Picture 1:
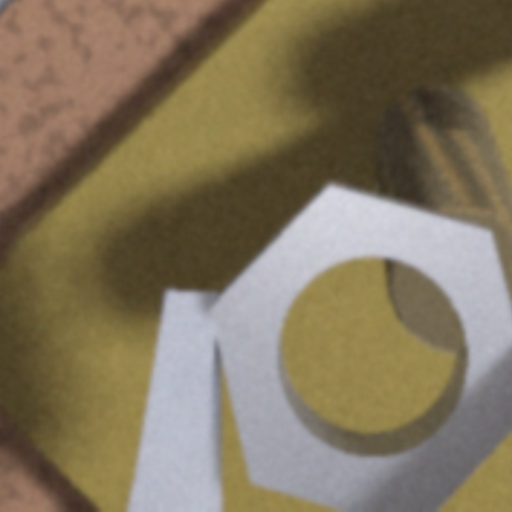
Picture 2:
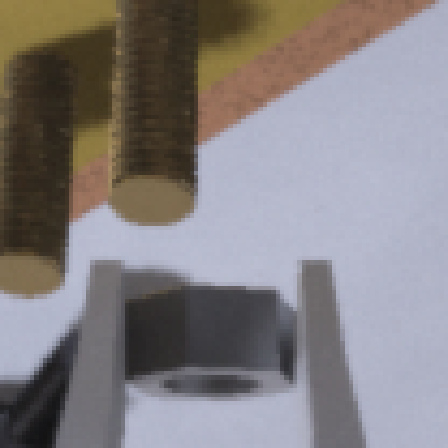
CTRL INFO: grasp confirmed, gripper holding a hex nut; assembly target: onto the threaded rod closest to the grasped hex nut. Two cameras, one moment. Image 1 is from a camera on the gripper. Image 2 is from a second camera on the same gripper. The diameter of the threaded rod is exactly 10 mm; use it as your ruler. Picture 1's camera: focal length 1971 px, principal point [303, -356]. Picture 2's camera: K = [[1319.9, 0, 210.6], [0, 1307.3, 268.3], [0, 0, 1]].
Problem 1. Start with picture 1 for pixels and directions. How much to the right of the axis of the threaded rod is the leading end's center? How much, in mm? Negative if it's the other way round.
-6
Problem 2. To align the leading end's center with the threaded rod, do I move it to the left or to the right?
Right
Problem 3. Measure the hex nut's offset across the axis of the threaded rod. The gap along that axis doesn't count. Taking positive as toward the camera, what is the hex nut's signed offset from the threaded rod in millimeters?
+2 mm
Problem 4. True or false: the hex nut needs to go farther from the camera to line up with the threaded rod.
True
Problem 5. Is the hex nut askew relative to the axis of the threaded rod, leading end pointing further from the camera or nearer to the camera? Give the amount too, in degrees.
Further, 15 degrees
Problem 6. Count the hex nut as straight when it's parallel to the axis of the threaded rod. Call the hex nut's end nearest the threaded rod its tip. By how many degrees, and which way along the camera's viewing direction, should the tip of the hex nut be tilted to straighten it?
15° toward the camera
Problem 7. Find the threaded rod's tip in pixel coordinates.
[462, 283]
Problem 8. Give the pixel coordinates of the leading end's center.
[369, 337]
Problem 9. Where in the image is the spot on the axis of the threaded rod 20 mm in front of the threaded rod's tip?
[488, 414]
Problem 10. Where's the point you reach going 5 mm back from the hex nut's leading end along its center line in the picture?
[371, 348]
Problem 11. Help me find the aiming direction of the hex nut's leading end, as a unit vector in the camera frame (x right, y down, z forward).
[0.01, 0.23, 0.97]
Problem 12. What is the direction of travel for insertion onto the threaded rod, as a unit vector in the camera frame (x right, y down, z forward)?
[0.01, -0.04, 1.00]
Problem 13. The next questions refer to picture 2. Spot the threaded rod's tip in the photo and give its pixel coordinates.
[152, 204]
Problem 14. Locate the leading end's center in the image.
[211, 305]
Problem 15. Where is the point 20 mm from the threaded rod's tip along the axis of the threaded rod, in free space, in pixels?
[147, 368]
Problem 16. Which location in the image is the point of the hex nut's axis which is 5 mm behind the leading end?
[211, 351]
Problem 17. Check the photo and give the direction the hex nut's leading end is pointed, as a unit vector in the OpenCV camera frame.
[0.00, -0.96, 0.28]
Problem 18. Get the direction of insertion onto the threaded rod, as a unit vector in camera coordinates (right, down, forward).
[0.00, -0.85, 0.52]
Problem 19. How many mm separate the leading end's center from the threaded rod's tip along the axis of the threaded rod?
12 mm
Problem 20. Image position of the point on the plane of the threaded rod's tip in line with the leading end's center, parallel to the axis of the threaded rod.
[211, 209]
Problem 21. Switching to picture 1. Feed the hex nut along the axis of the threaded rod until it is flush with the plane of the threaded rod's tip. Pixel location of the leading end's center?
[364, 265]
